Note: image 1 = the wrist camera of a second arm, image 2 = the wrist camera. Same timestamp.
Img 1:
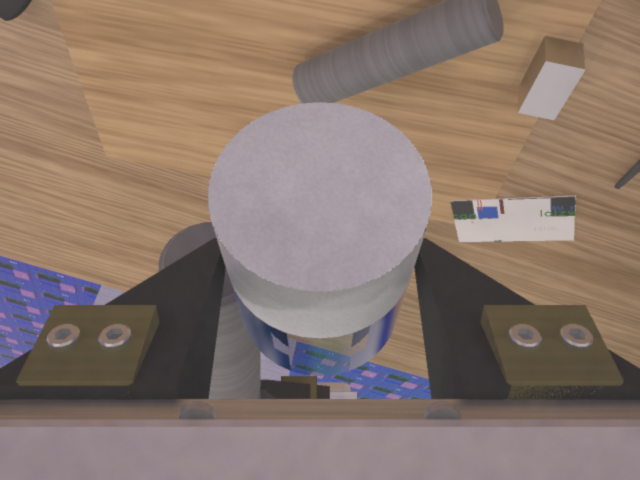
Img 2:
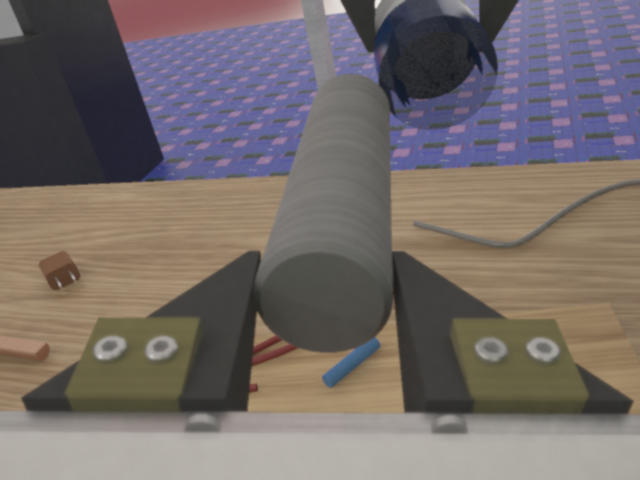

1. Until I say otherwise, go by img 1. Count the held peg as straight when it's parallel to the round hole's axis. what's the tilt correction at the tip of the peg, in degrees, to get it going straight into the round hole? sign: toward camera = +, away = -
+4°
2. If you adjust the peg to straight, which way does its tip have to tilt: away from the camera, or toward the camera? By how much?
Toward the camera, 4 degrees
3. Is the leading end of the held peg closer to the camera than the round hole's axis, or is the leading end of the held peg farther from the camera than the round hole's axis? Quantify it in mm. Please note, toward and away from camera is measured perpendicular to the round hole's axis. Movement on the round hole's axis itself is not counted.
Farther, 18.7 mm
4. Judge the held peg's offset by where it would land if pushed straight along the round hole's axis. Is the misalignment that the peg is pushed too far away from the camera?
Yes
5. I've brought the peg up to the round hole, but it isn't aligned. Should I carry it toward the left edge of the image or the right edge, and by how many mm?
The right edge, 27.3 mm
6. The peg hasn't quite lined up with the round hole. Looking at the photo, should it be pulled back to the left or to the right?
It should be pulled back to the right.
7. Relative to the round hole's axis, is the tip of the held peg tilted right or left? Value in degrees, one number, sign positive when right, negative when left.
6
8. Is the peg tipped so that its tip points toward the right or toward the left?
Its tip points toward the right.
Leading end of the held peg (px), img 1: (209, 260)
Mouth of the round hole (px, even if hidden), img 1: (319, 297)
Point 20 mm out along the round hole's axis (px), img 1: (319, 324)
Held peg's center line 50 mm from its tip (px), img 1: (219, 335)
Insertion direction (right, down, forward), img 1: [0.00, -0.47, -0.88]
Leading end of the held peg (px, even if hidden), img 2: (350, 111)
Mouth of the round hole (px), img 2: (437, 76)
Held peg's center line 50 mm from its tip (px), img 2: (342, 167)
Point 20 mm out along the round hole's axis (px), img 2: (446, 98)
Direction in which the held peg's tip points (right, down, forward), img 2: [0.09, -0.52, 0.85]
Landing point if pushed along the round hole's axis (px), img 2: (350, 108)
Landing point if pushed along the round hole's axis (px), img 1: (208, 256)
